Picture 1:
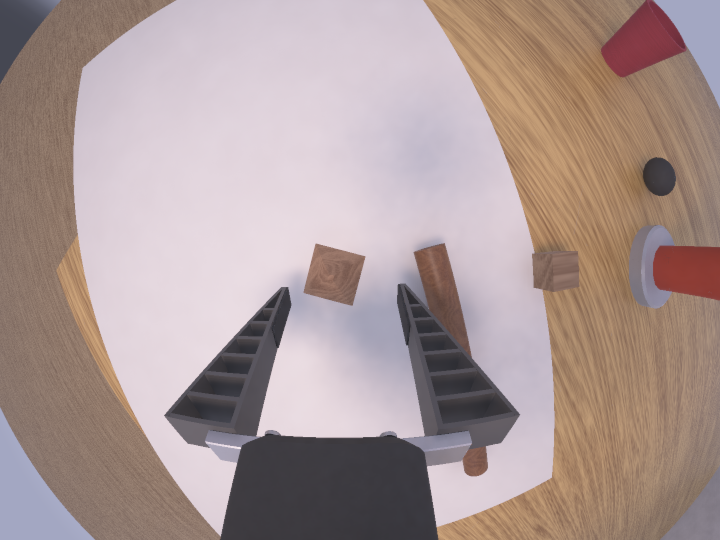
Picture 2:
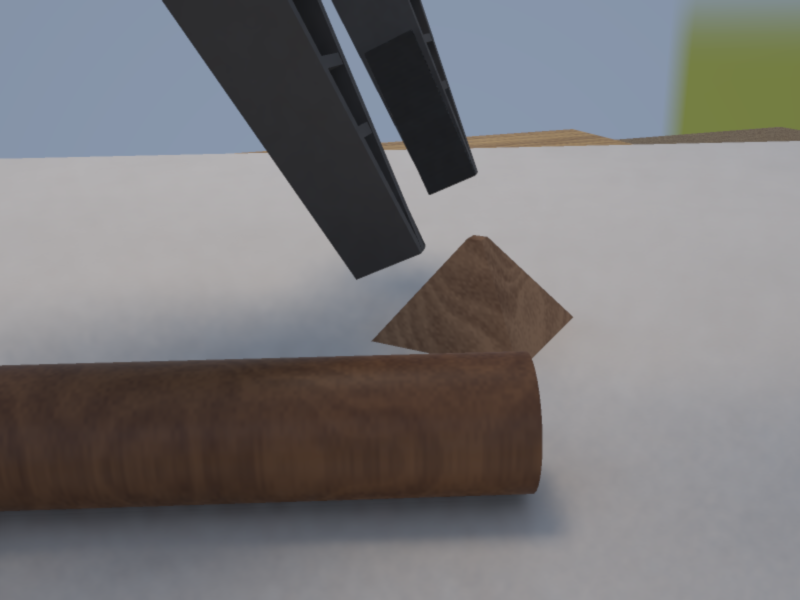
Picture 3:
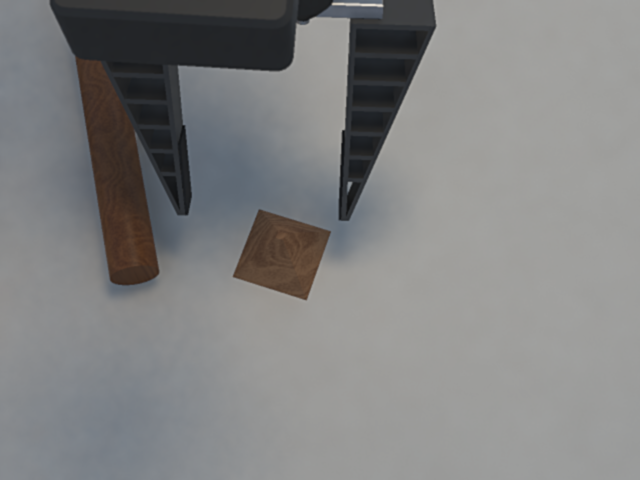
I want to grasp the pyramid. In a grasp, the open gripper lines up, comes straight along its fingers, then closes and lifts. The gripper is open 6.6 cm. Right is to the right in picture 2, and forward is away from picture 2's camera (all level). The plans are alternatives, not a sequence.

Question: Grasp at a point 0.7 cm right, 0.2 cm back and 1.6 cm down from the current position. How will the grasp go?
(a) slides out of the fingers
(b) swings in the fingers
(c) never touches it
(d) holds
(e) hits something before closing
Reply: a

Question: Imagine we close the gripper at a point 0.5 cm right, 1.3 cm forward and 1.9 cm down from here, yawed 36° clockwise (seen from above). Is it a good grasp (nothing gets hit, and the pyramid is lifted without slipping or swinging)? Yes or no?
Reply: No

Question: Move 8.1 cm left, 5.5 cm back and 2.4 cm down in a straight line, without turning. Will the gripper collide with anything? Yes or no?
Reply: Yes

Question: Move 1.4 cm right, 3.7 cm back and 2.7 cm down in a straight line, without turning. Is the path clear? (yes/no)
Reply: no
